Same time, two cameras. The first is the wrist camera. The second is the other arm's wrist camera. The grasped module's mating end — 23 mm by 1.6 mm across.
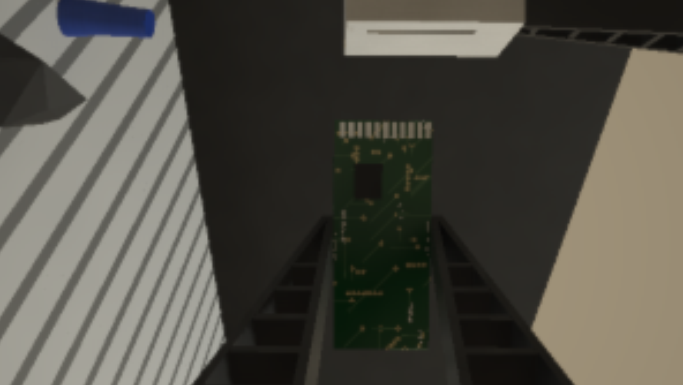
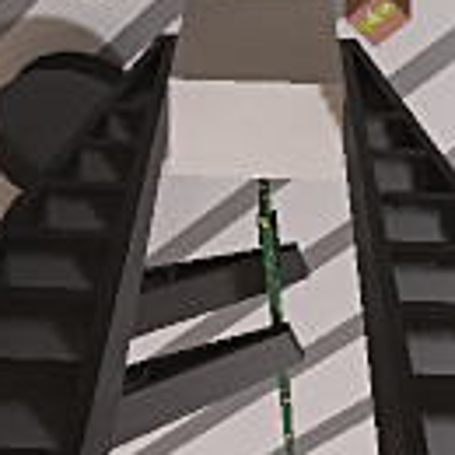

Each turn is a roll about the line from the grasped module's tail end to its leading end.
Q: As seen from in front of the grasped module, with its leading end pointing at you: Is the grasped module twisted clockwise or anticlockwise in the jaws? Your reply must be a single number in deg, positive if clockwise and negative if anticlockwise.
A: -6
